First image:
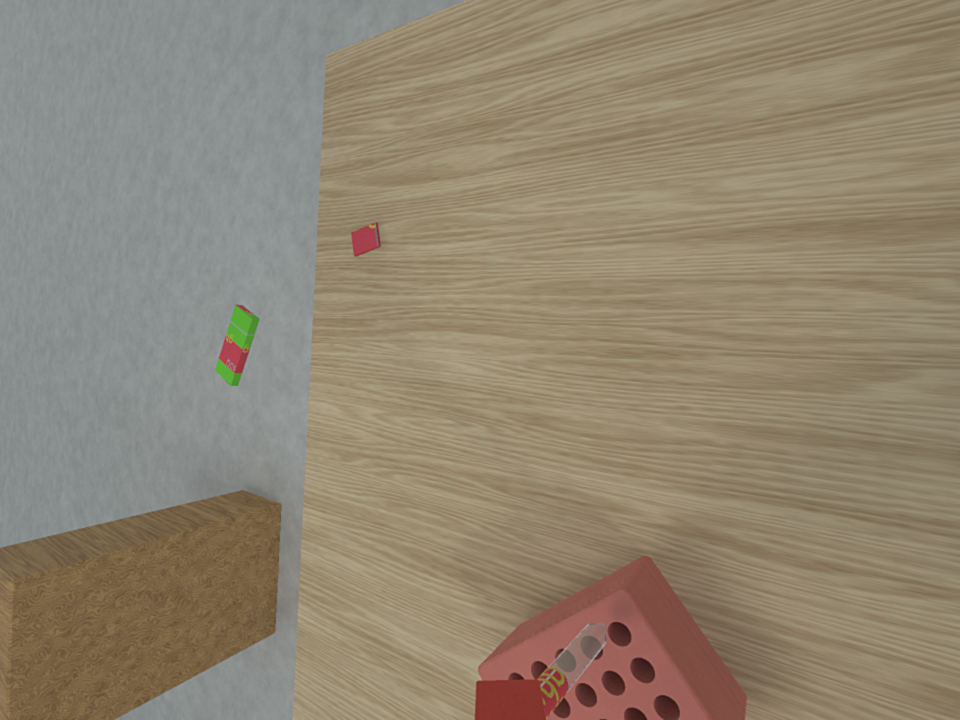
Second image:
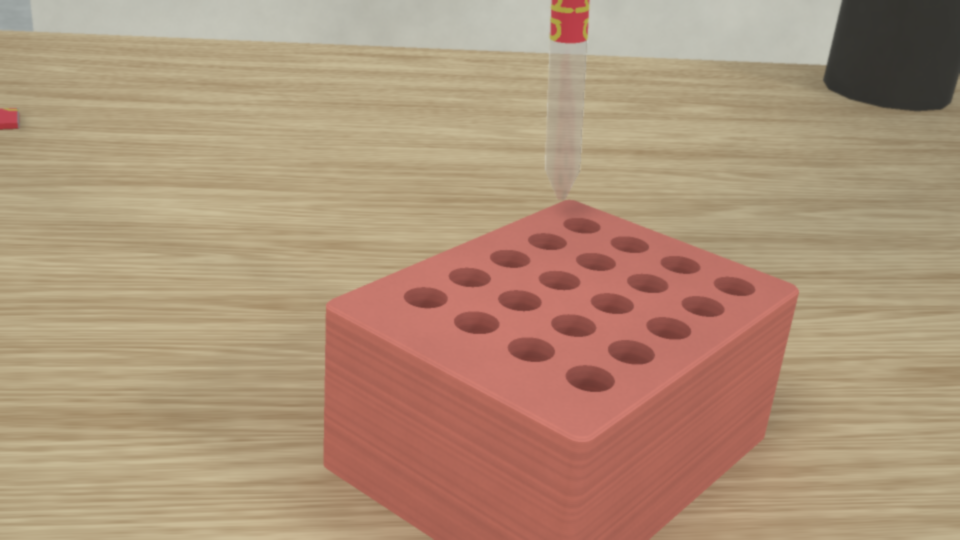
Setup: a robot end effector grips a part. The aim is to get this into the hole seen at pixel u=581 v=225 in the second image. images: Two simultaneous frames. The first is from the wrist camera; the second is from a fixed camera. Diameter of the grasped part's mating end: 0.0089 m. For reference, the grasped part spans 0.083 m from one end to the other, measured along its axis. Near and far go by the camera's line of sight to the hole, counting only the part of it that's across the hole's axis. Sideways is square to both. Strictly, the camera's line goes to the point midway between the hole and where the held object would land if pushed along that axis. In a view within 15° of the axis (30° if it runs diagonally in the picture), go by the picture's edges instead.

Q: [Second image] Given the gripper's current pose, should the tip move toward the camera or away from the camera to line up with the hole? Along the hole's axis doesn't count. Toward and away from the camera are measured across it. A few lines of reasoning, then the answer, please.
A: The second image: tip at [561, 198], hole at [581, 225]
The first image: tip at [602, 626], hole at [619, 634]
Let g be the gap along the axis, d the offset away from the second image's camera, and s the offset to the right in the second image
s ≈ -6.1 mm
In the second image it looks 6.1 mm out along the axis: 0.92 g + 0.4 d = 6.1
In the first image it looks 1.6 mm out along the axis: 0.53 g - 0.84 d - 0.11 s = 1.6
Solving: g = 5.6 mm, d = 2.4 mm
So: Toward
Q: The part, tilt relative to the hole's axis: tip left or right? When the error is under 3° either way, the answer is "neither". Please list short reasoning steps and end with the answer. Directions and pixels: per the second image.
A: Tip at [561, 198]
30 mm back along its center line: [566, 83]
If it were straight, that would be at [575, 83]
The difference has a component of 8.6 px left
At about 4.17 px/mm, that's 8.6 / 4.17 = 2.1 mm
Its tail end leans asin(2.1 / 30) = 4° that way, so its tip points right
So: Right
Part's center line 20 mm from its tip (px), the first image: [582, 650]
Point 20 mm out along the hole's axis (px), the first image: [604, 660]
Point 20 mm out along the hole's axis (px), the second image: [591, 151]
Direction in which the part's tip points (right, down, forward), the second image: [-0.01, 0.89, 0.46]
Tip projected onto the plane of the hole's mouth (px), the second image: [558, 218]
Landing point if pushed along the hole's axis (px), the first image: [607, 619]
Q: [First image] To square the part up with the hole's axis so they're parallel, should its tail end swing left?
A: No
